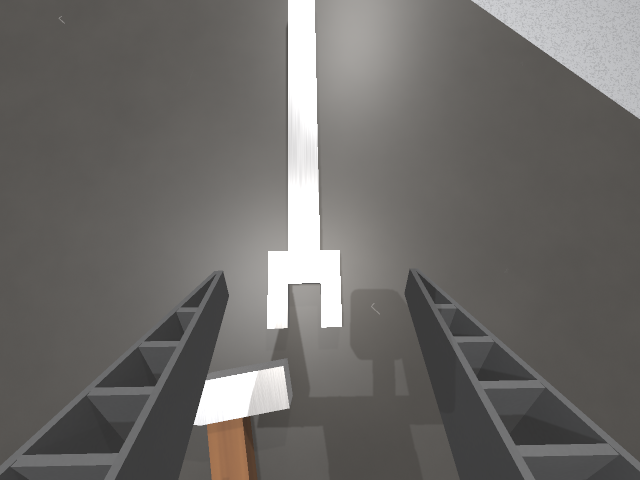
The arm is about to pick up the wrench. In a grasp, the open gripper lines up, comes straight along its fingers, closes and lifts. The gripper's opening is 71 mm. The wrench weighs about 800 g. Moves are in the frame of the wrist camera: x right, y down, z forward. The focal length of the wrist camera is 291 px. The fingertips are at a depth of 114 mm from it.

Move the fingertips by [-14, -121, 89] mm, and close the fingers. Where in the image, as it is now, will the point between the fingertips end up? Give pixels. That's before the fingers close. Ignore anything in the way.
[298, 90]

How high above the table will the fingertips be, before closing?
43 mm

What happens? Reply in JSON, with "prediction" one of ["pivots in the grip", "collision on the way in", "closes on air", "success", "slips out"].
{"prediction": "closes on air"}

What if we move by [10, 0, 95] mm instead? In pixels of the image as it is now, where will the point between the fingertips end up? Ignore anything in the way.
[332, 263]

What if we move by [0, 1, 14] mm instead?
[317, 280]

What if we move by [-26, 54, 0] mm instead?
[249, 418]

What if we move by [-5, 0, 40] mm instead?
[307, 271]
